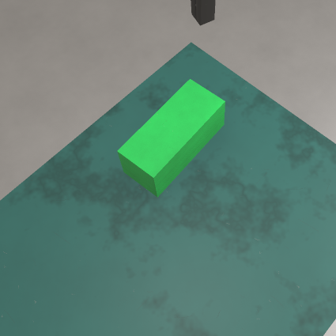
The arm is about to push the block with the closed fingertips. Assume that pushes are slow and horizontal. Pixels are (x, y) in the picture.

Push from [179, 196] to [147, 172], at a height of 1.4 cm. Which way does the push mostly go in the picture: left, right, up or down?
left

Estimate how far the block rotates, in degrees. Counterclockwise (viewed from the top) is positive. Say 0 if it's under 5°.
-30
